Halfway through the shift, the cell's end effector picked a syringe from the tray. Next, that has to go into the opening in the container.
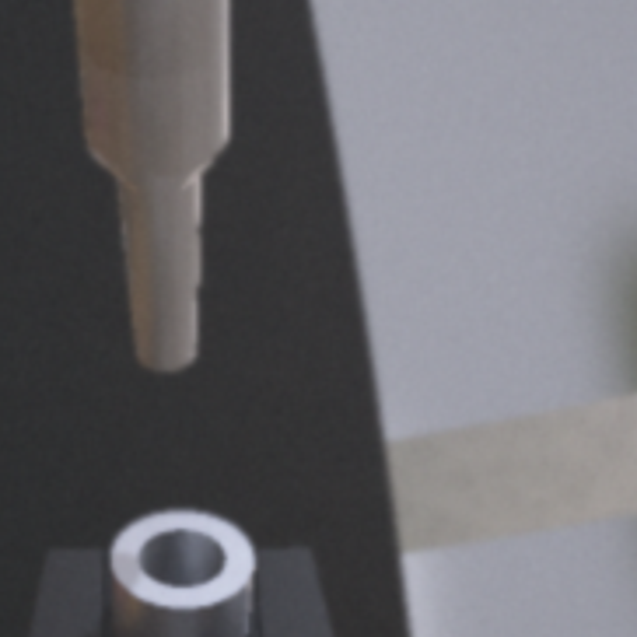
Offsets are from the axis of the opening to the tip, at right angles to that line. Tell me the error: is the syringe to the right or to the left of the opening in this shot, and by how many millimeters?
To the left, 1.8 millimeters

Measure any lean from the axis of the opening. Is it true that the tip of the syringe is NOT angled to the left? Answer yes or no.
yes

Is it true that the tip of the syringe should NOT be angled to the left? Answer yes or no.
no

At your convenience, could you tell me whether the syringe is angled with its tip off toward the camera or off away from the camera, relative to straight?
Away

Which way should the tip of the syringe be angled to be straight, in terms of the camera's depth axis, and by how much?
Toward the camera, 15°

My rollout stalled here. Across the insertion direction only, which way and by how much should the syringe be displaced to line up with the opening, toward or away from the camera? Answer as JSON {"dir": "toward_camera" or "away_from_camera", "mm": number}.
{"dir": "toward_camera", "mm": 3.2}
